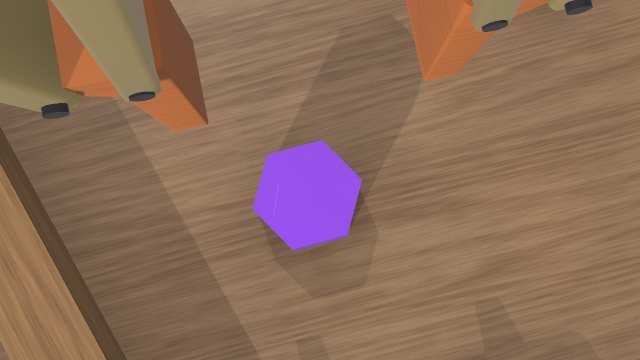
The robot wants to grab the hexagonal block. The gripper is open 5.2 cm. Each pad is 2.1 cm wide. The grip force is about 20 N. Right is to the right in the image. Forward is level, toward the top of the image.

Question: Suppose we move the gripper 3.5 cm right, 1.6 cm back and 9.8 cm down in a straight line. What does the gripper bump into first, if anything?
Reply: The hexagonal block
